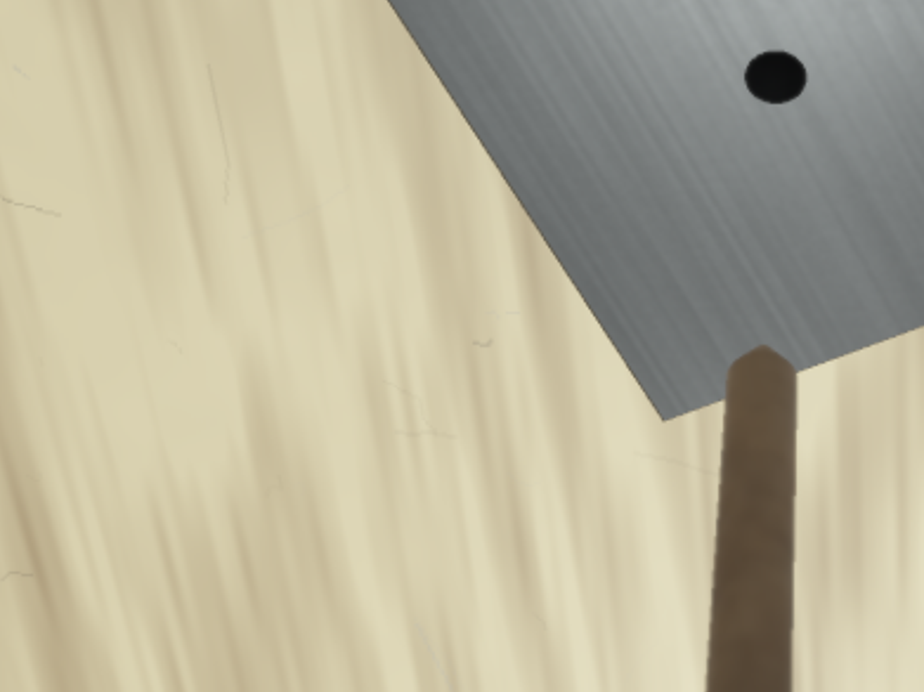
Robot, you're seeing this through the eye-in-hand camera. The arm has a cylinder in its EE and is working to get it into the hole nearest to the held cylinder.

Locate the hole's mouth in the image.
(775, 77)

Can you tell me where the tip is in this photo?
(763, 352)

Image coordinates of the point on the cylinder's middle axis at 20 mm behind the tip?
(752, 606)

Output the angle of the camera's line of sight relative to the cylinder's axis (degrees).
39°

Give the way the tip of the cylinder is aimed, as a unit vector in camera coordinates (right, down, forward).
[0.02, -0.46, 0.89]

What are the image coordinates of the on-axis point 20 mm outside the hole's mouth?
(769, 234)

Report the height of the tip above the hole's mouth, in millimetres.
32.9 mm

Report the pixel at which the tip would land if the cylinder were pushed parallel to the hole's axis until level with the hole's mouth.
(775, 69)

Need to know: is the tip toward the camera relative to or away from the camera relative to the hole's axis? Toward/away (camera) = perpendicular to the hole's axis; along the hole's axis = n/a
toward

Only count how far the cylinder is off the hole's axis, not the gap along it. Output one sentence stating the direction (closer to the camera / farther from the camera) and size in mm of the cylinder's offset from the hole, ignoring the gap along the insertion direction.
The cylinder is 0.7 mm closer to the camera.

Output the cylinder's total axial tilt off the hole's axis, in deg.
0°
